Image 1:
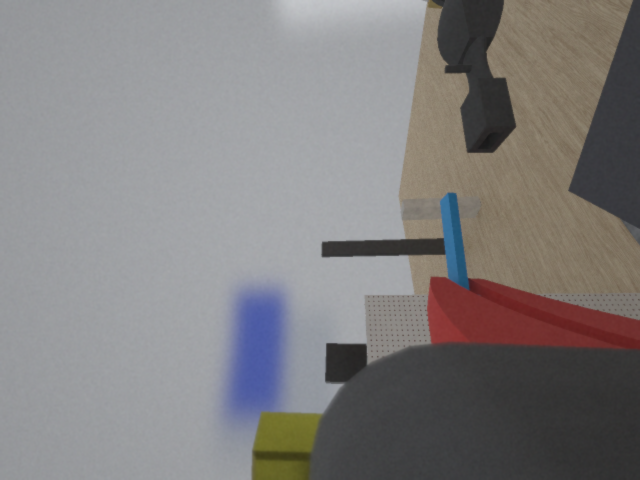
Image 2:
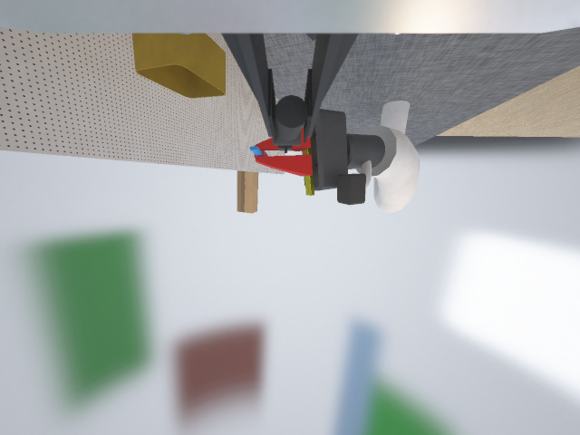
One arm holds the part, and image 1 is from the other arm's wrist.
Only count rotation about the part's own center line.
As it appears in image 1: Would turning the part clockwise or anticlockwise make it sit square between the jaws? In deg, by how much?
0 degrees
